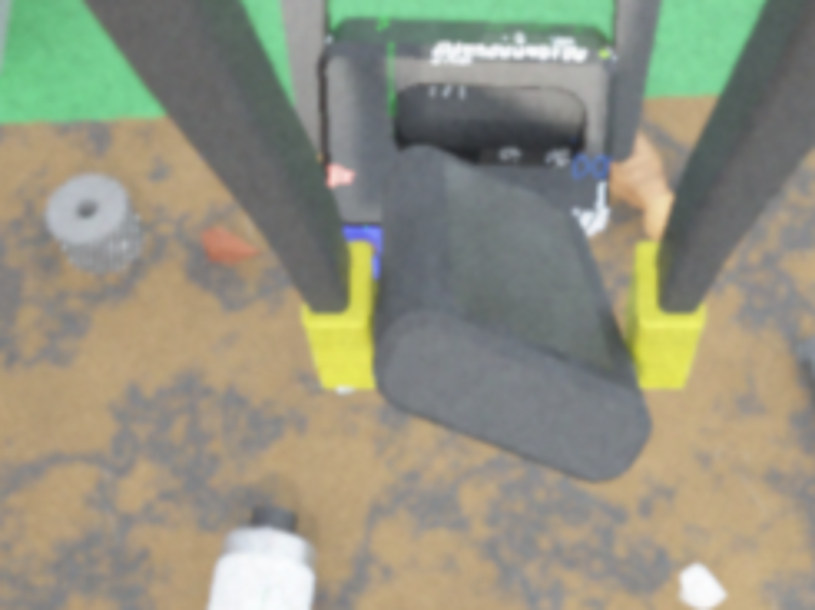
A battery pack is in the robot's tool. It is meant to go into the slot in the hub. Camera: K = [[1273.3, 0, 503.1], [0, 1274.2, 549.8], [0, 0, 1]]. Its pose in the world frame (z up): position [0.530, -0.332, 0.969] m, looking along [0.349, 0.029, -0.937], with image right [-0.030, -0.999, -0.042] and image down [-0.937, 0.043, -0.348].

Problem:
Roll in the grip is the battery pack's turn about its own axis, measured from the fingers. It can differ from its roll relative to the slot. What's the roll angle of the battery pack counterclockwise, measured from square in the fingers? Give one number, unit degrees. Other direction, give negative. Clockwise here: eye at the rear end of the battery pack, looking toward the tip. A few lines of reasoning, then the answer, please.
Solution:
Across its tip, its midline runs from (396, 173) to (569, 250)
Square in the fingers, that would run from (389, 214) to (579, 210)
So it's rolled about 25° clockwise
Answer: -25
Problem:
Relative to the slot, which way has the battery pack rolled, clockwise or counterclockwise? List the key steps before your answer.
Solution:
Across its tip, its midline runs from (396, 173) to (569, 250)
Matched to the slot, that would run from (389, 211) to (579, 213)
So it's rolled about 23° clockwise
Answer: clockwise
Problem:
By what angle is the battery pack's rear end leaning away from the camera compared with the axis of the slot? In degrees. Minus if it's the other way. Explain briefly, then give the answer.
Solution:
If it were straight, the battery pack would be seen about 19° from end-on
It's seen about 18° from end-on
Its rear end leans 19 - 18 = 1° toward the camera, so its tip points away from the camera
Answer: -1
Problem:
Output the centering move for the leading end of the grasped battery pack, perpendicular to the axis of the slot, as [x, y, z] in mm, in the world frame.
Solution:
[3.3, -0.7, 4.6]
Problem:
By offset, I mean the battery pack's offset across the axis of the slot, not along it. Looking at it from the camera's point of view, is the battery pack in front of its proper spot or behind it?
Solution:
behind
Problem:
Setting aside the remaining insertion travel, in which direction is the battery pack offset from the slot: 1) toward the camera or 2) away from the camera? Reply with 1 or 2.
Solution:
2
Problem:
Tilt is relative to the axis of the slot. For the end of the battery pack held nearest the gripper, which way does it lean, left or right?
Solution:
right
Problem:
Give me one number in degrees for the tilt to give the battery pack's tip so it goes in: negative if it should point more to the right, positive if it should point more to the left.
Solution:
-3°
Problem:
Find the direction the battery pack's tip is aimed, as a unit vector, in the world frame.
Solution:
[0.80, 0.06, -0.60]
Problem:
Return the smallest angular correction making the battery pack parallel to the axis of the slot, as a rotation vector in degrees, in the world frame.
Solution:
[-2, -1, -3]
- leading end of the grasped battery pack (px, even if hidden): (484, 212)
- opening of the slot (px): (488, 128)
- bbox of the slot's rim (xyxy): [391, 86, 585, 168]
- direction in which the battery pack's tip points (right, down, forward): [-0.06, -0.53, 0.84]
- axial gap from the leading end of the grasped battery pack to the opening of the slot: 28.1 mm
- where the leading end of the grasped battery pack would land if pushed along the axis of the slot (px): (486, 159)
